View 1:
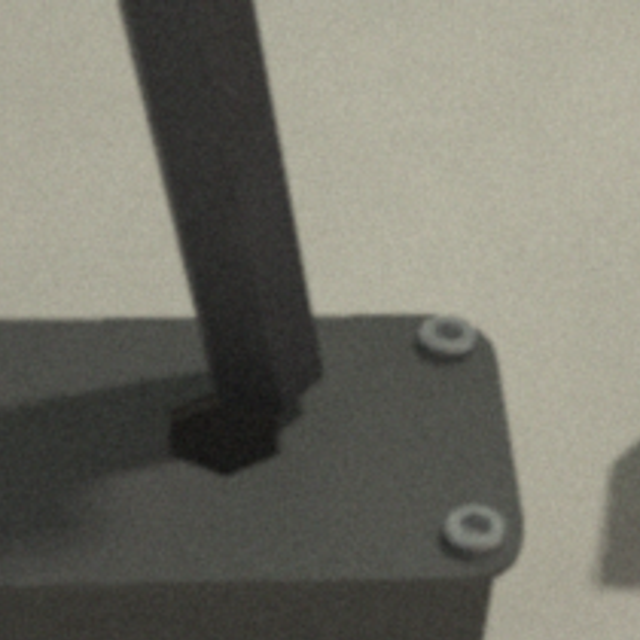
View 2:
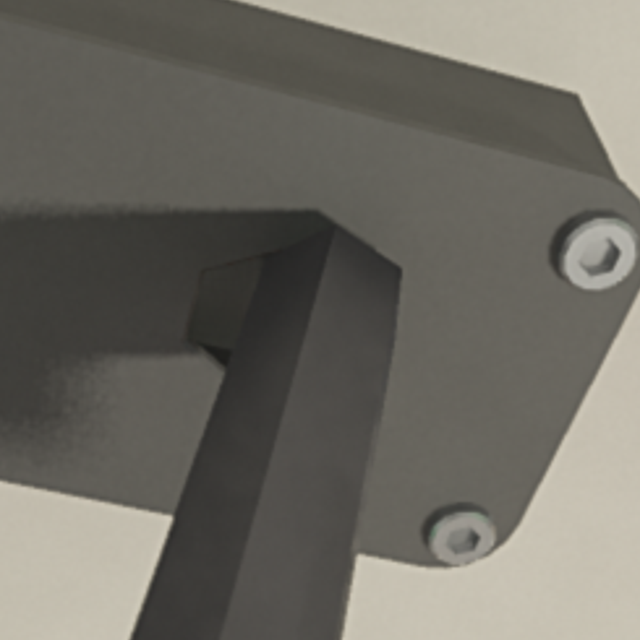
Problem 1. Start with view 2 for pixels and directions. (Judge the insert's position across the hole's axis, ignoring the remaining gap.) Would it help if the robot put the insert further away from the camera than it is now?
Yes
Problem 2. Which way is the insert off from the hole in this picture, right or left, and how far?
Right, 6.3 mm
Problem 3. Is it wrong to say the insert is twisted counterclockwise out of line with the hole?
No
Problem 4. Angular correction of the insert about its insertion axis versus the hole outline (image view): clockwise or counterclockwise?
clockwise
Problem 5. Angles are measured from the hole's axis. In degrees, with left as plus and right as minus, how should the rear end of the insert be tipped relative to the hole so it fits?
-10°
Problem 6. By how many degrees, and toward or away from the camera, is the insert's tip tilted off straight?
4 degrees, away from the camera.
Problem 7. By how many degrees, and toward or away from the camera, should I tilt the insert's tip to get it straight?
4 degrees, toward the camera.
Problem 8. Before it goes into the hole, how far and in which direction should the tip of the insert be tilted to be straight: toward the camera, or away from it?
4° toward the camera
